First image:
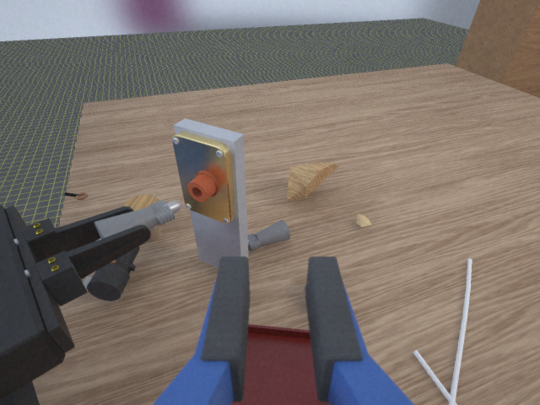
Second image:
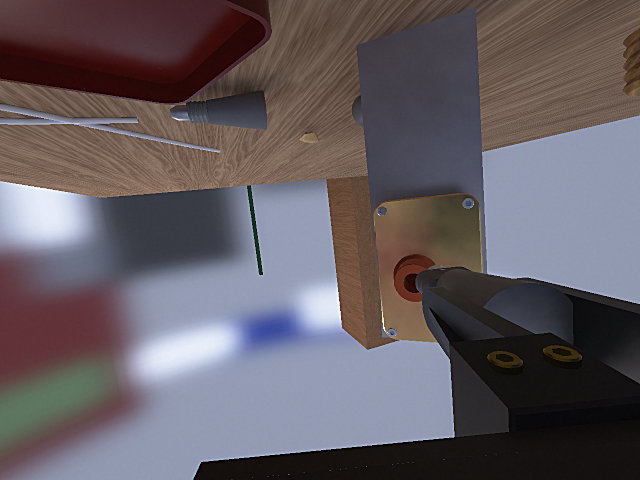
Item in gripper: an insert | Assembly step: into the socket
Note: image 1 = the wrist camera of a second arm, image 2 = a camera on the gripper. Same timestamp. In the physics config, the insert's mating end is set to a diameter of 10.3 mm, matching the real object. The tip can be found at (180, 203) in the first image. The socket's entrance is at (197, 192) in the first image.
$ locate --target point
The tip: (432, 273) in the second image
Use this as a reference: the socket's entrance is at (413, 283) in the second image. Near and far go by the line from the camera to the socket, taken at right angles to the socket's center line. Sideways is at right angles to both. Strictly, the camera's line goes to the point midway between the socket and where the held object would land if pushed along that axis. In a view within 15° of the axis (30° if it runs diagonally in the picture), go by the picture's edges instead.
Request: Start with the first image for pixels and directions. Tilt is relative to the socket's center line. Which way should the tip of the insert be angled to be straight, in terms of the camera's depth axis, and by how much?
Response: Away from the camera, 15°
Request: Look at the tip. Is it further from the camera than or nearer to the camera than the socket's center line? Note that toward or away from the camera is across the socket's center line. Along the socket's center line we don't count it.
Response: Further
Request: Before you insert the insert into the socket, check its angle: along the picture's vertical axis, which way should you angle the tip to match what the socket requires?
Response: Up
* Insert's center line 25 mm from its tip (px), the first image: (152, 216)
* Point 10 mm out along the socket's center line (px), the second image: (412, 289)
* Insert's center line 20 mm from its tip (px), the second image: (451, 285)
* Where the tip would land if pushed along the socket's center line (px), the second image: (433, 267)
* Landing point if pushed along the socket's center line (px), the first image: (189, 196)
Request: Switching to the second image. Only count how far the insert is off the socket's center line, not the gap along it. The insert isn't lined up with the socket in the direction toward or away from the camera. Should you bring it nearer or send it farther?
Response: Farther
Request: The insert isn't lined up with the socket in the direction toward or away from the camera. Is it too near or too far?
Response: Too near
